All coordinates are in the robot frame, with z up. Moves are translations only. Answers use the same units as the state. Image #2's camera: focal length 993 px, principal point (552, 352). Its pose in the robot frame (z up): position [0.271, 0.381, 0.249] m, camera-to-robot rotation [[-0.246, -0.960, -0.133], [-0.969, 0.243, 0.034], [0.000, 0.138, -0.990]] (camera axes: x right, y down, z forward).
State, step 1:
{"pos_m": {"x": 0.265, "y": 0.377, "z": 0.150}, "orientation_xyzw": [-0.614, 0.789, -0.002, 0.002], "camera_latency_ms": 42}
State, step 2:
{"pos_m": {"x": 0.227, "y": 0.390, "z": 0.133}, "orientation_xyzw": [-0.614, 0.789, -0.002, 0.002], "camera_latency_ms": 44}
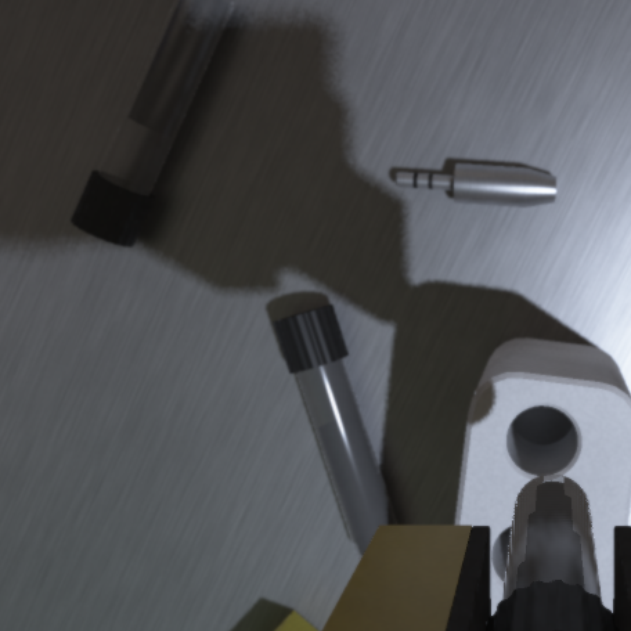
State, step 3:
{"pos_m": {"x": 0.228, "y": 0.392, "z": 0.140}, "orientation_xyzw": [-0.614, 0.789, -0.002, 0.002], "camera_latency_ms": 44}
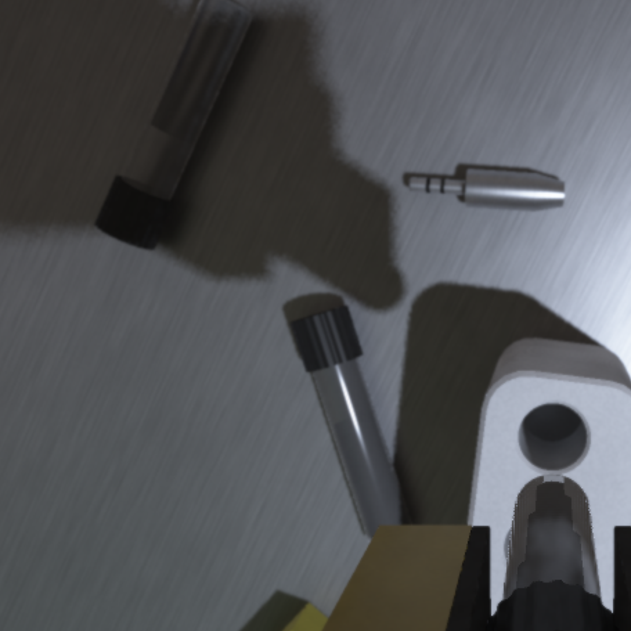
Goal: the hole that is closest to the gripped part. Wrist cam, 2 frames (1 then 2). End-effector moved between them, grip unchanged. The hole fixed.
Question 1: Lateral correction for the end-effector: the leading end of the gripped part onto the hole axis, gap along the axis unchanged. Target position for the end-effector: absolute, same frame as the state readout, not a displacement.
{"x": 0.228, "y": 0.392, "z": 0.140}
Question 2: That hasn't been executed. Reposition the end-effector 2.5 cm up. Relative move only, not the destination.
{"x": 0.000, "y": 0.000, "z": 0.025}
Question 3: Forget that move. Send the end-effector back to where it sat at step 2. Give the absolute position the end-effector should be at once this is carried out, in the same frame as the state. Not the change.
{"x": 0.227, "y": 0.390, "z": 0.133}
